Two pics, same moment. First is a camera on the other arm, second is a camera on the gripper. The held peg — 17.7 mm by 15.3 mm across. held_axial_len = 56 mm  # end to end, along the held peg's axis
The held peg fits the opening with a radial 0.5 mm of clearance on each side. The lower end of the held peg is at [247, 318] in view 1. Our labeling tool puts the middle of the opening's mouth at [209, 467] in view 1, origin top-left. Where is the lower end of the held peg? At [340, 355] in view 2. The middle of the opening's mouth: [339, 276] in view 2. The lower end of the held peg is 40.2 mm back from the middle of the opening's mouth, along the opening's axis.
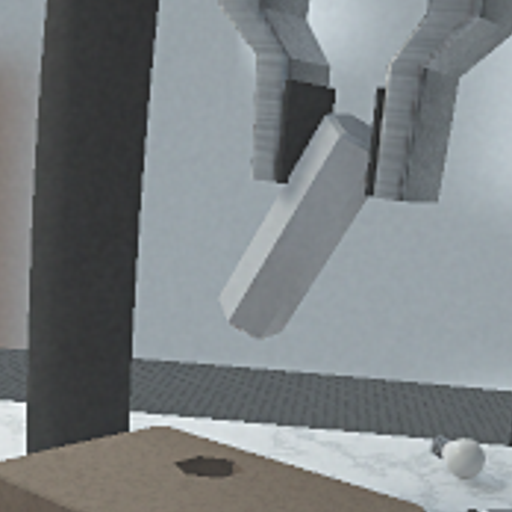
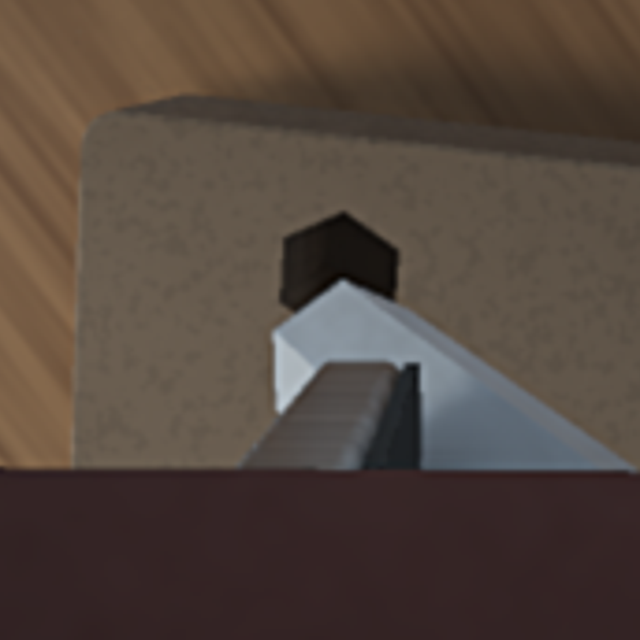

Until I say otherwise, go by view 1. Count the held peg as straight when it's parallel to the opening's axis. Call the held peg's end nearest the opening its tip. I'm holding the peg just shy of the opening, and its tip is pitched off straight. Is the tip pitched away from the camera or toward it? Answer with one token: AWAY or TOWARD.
AWAY

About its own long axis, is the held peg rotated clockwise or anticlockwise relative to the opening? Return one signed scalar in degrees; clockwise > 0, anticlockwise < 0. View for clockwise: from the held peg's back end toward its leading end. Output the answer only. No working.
-6

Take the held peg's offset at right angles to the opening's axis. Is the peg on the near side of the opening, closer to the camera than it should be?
Yes

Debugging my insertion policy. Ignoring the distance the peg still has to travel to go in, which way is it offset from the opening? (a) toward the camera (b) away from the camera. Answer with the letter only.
a

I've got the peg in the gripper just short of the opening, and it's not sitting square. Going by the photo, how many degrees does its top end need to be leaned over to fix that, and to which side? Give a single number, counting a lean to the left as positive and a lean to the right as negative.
24°

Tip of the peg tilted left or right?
Left

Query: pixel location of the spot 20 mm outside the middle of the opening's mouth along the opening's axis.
[213, 392]

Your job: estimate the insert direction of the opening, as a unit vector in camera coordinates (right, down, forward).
[-0.05, 0.96, 0.27]

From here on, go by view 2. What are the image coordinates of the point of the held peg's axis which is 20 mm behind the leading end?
[417, 421]

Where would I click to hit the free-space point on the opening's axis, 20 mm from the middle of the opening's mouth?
[304, 311]

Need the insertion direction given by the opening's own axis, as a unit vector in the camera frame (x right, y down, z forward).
[0.06, -0.19, 0.98]

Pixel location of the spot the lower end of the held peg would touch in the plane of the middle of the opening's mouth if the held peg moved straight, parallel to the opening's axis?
[402, 276]

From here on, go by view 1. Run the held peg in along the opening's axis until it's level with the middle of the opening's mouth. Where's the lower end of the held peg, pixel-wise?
[237, 474]

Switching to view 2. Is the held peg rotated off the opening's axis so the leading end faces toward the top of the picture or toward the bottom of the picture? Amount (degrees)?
5° up

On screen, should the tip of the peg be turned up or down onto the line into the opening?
down
